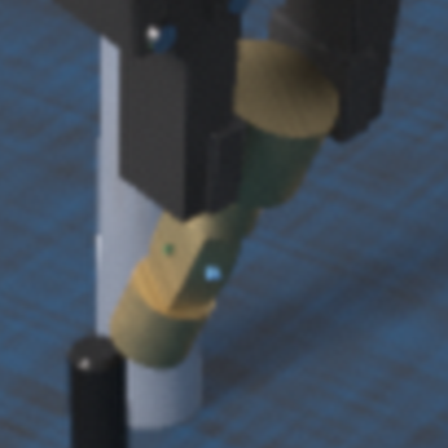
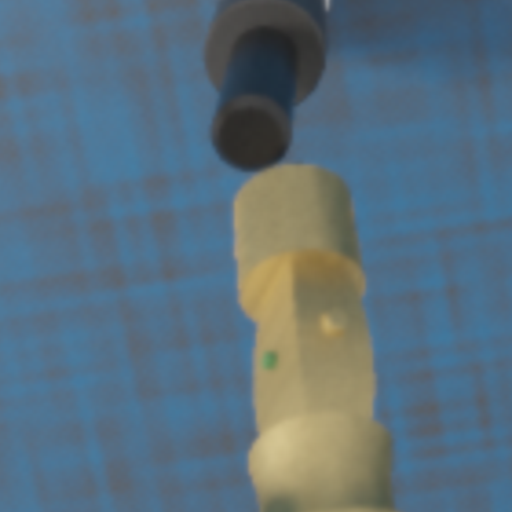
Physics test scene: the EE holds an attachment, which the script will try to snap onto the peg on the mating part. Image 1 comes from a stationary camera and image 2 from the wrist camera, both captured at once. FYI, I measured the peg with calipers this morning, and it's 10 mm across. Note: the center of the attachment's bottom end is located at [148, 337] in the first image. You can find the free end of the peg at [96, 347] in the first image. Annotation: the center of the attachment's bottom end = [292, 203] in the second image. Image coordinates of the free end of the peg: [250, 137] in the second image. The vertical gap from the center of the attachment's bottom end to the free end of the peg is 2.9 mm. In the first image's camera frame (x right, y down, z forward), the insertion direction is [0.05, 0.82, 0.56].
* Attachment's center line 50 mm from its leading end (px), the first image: [256, 127]
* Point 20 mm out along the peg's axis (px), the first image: [93, 244]
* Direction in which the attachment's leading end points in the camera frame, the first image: [-0.29, 0.64, 0.71]
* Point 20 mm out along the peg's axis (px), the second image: [237, 212]
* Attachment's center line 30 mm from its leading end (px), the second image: [319, 437]
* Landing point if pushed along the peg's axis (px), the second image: [293, 192]
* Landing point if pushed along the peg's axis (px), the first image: [149, 352]
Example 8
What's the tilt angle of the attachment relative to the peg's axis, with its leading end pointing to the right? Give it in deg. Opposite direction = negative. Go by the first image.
-20
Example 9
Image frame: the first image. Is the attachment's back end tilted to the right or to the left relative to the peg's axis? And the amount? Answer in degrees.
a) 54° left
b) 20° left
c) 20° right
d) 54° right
c
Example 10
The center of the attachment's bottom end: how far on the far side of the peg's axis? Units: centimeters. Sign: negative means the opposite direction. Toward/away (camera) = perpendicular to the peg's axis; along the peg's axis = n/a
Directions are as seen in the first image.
-0.19
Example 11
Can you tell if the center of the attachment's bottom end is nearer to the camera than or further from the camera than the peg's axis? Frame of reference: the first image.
Nearer
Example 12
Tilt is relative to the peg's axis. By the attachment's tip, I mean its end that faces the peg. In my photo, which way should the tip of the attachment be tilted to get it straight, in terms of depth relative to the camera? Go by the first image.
Toward the camera
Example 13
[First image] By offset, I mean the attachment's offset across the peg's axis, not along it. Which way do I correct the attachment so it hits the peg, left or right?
left
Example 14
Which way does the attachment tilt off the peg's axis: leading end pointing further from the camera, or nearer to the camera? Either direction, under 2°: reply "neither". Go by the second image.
Nearer
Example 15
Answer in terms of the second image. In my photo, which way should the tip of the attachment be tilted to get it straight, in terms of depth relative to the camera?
Away from the camera
